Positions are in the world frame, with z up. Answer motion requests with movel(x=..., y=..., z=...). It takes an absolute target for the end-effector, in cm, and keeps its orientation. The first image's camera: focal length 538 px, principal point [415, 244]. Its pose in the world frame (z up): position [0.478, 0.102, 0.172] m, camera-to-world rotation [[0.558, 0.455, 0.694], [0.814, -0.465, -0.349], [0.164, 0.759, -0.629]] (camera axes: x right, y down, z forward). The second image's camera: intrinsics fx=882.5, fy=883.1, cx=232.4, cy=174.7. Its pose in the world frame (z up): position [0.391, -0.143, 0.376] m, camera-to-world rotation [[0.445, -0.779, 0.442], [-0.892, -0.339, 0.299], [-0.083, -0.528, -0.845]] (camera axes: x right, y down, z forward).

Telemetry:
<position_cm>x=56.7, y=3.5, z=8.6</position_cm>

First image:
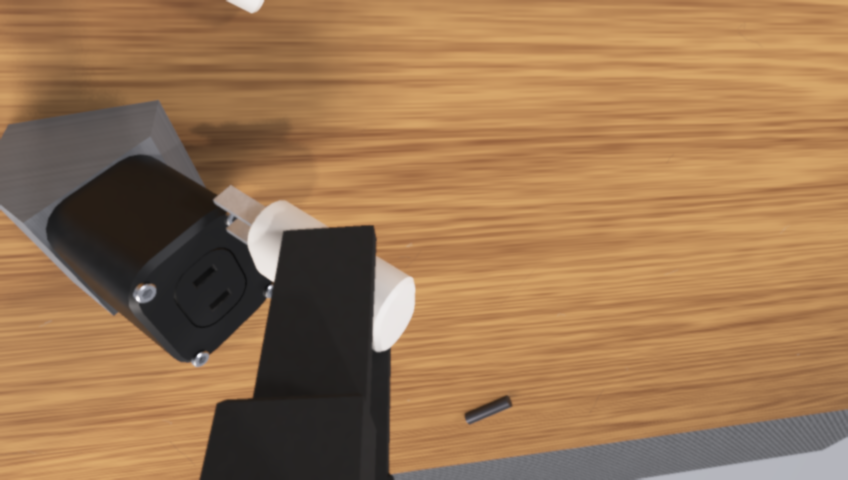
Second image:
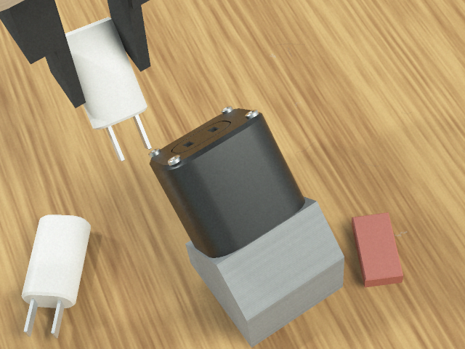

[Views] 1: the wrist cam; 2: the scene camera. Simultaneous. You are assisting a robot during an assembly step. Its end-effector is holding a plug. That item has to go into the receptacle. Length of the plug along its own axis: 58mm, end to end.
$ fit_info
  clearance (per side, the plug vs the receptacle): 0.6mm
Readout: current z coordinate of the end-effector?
8.6
